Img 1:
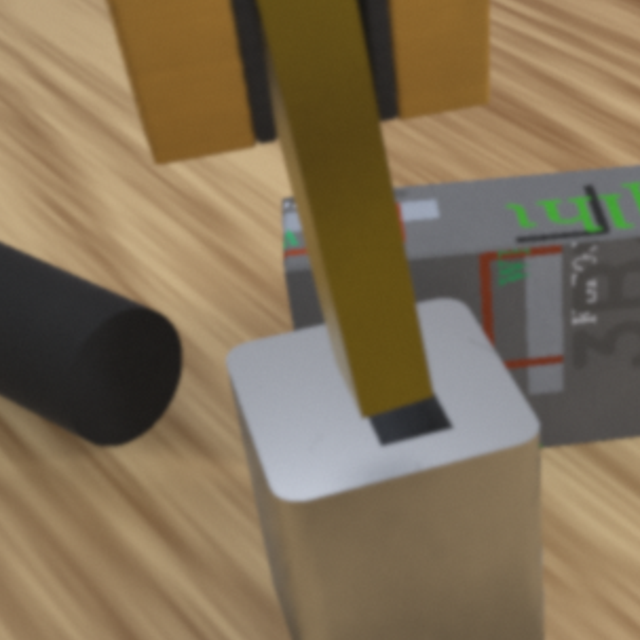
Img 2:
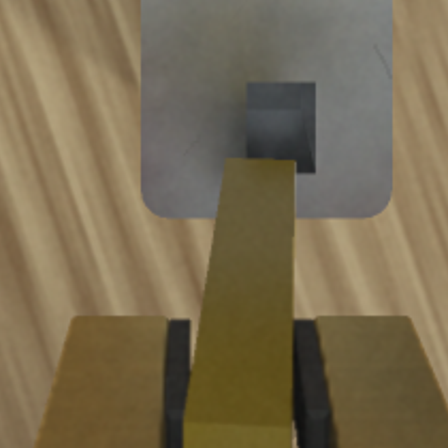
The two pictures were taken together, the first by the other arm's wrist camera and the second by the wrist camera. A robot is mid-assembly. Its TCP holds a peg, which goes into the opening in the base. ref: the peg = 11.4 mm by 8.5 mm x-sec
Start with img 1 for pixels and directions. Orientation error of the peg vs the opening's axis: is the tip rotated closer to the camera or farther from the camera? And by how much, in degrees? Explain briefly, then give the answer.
If it were straight, the peg would be seen about 53° from end-on
It's seen about 53° from end-on
Its back end leans 53 - 53 = 0°
Final answer: 0°
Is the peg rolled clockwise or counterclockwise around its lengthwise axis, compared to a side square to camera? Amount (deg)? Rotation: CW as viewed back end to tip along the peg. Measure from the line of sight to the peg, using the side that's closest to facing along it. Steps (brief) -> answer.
Across its tip, its midline runs from (348, 390) to (419, 368)
Square to the camera, that would run from (347, 387) to (420, 371)
So it's rolled about 9° counterclockwise
Final answer: counterclockwise, 9°
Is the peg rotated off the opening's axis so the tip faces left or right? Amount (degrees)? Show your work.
Tip at (384, 379)
30 mm back along its center line: (330, 144)
If it were straight, that would be at (355, 140)
The difference has a component of 25.6 px left
At about 10.09 px/mm, that's 25.6 / 10.09 = 2.5 mm
Its back end leans asin(2.5 / 30) = 5° that way, so its tip points right
Final answer: right, 5°
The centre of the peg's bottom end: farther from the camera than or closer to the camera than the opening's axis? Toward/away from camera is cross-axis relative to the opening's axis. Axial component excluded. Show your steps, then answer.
Img 1: tip at (384, 379), opening at (403, 408)
Img 2: tip at (260, 205), opening at (281, 127)
Let g be the gap along the axis, d the offset away from img 1's camera, and s the offset to the right in img 1
s ≈ -1.9 mm
In img 1 it looks 3.6 mm out along the axis: 0.79 g + 0.62 d = 3.6
In img 2 it looks 8.4 mm out along the axis: 0.35 g - 0.86 d + 0.37 s = 8.4
Solving: g = 9.7 mm, d = -6.6 mm
Final answer: closer
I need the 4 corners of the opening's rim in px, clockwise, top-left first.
(354, 389), (424, 373), (454, 428), (381, 446)
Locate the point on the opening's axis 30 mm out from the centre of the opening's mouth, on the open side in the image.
(379, 192)
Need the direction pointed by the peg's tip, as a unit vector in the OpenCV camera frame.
[0.09, 0.74, 0.67]
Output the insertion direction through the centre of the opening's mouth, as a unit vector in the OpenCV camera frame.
[0.01, 0.76, 0.65]
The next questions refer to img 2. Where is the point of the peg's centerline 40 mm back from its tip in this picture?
(245, 394)
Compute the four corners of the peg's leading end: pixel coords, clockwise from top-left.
(225, 157), (294, 160), (294, 253), (225, 250)
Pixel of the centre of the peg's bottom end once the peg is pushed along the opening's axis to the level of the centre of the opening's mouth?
(256, 173)
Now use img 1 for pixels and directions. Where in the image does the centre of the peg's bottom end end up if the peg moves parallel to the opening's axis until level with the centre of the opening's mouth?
(391, 443)
